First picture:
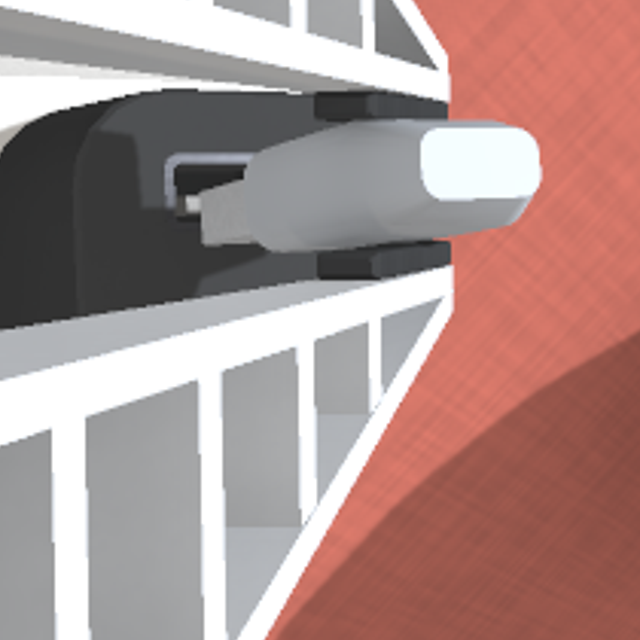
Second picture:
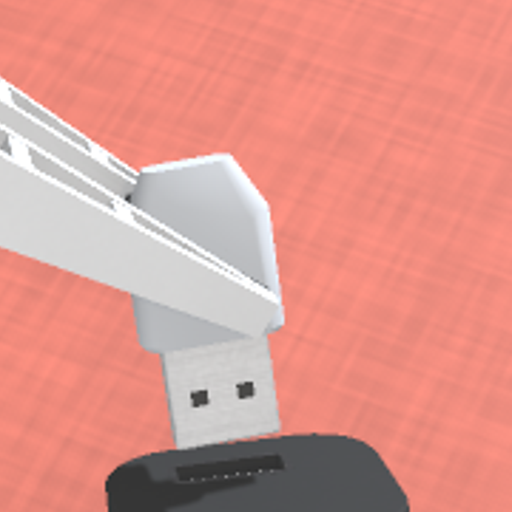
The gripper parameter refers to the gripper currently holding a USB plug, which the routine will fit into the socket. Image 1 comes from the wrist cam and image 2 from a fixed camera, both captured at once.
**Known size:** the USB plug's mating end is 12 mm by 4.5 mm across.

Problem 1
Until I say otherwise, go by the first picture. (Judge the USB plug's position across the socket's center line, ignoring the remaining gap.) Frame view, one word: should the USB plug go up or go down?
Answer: up

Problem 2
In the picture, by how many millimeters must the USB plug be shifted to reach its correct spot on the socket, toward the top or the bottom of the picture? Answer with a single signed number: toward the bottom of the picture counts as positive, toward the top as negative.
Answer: -2.3 mm

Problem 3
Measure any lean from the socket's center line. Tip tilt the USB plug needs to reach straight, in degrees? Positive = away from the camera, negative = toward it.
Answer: -3°

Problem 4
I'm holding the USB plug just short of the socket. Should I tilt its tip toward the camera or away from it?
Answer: Toward the camera.

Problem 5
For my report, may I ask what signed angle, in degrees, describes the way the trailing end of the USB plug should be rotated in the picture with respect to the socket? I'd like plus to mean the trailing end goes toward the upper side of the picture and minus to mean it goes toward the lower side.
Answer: -4°

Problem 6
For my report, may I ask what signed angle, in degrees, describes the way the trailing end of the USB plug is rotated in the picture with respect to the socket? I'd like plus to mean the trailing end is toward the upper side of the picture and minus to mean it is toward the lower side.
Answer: +4°
